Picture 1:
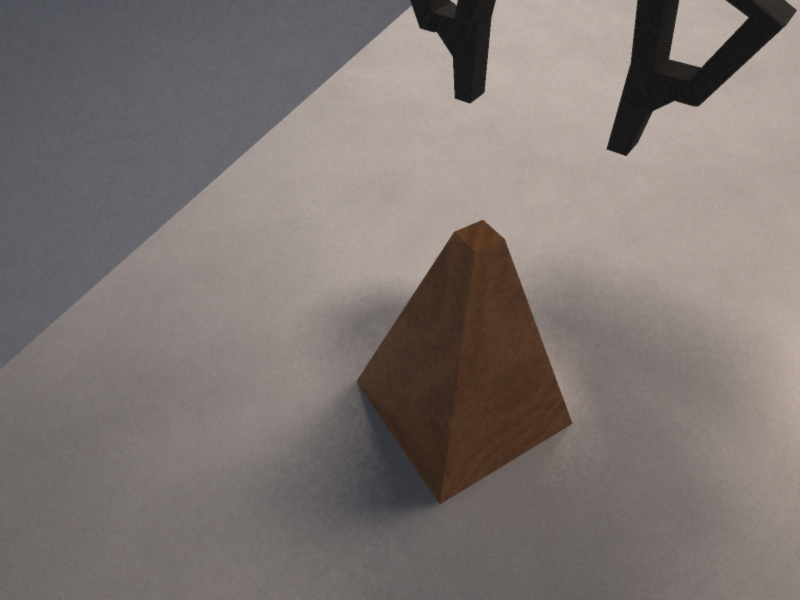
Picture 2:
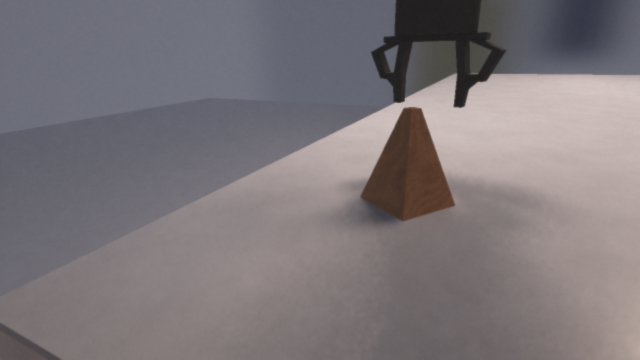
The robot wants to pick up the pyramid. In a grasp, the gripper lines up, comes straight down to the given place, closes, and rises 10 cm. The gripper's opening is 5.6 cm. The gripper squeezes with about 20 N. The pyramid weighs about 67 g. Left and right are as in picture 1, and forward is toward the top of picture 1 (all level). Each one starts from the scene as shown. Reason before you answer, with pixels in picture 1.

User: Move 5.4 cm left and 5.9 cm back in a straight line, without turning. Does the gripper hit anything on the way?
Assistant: Path of the gripper's tip: (541, 119) to (399, 218)
Height above the table: 7.4 cm to 7.4 cm
After 6.7 cm, a finger hits the pyramid at (493, 244).
Answer: Yes

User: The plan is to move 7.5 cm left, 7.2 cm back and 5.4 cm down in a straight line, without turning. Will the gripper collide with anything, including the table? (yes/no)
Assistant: Path of the gripper's tip: (541, 119) to (341, 360)
Height above the table: 7.4 cm to 2.0 cm
After 6.5 cm, a finger hits the pyramid at (492, 291).
Answer: yes

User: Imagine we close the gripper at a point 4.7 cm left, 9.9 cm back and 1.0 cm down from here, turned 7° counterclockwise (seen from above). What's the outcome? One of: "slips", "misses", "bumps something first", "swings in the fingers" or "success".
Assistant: Open fingertips: (338, 302) and (519, 379)
Their height above the table: 6.4 cm
Way in: clear.
Between the pads: nothing. They close 0.7 cm to the side of it.
Answer: misses

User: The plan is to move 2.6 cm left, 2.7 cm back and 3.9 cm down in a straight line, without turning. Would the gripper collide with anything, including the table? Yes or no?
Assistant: Path of the gripper's tip: (541, 119) to (470, 245)
Height above the table: 7.4 cm to 3.5 cm
Nothing is in the way.
Answer: No

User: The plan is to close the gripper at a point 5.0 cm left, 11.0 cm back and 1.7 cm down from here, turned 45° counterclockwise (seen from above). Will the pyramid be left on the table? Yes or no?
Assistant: Open fingertips: (308, 401) and (513, 375)
Their height above the table: 5.6 cm
Way in: clear.
Between the pads: nothing. They close 0.8 cm to the side of it.
Answer: Yes
